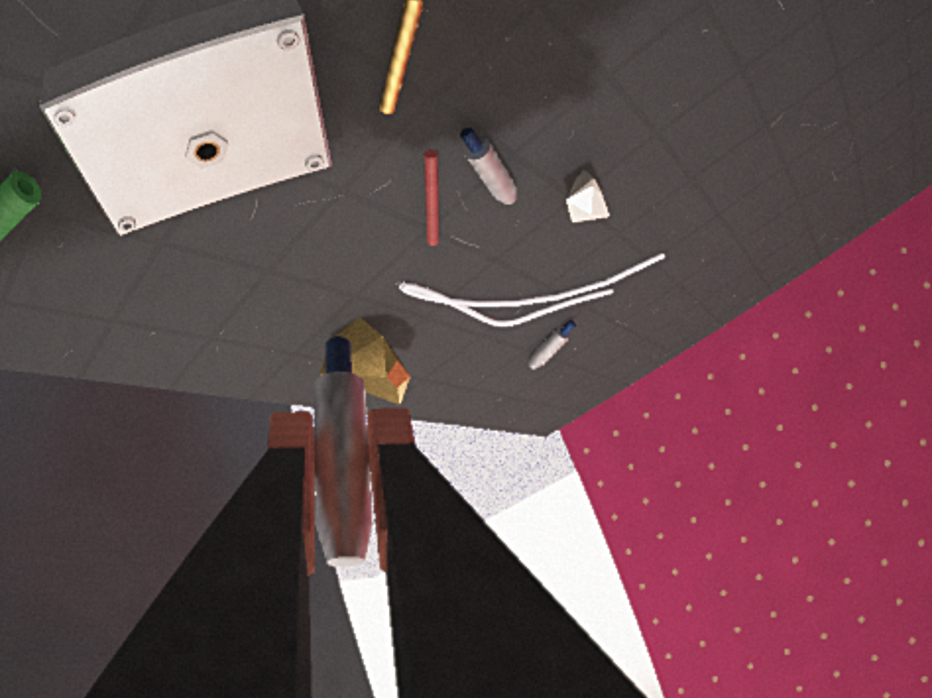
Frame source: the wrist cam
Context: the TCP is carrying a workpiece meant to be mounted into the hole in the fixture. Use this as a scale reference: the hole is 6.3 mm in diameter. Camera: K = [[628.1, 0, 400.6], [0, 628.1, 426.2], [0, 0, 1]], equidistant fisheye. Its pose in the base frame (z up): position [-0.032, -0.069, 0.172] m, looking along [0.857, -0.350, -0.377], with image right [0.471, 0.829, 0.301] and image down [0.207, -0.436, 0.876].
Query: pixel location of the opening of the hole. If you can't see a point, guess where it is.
(207, 151)
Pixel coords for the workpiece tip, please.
(337, 341)
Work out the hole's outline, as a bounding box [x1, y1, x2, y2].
[196, 143, 217, 159]
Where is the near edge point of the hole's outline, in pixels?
(204, 143)
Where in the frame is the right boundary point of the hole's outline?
(217, 148)
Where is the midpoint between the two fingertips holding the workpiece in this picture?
(340, 431)
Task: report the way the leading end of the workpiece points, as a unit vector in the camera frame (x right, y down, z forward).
[-0.08, -0.89, 0.45]
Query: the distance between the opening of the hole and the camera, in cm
19.3 cm
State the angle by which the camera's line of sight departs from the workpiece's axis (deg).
55 degrees
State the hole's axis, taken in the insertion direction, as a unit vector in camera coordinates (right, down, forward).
[-0.30, -0.88, 0.38]
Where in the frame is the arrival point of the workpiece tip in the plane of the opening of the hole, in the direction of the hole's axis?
(270, 121)
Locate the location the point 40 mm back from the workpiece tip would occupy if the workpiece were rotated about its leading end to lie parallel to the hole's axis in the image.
(393, 515)
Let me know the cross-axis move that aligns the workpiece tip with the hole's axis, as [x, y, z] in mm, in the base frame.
[-5.6, -19.9, 0.0]
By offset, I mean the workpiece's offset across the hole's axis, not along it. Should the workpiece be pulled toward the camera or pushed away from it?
pushed
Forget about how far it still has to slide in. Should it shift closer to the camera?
No
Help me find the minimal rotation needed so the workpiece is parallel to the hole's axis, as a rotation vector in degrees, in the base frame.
[-10, 10, 0]
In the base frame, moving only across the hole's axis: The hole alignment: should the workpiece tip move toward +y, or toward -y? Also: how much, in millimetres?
-y, 19.9 mm
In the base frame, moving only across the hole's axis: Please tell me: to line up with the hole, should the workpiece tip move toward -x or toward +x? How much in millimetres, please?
-x, 5.6 mm
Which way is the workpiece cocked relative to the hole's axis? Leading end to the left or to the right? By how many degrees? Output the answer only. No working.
Right, 13 degrees
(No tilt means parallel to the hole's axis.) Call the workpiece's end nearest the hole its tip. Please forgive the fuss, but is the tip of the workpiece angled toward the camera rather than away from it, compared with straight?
No
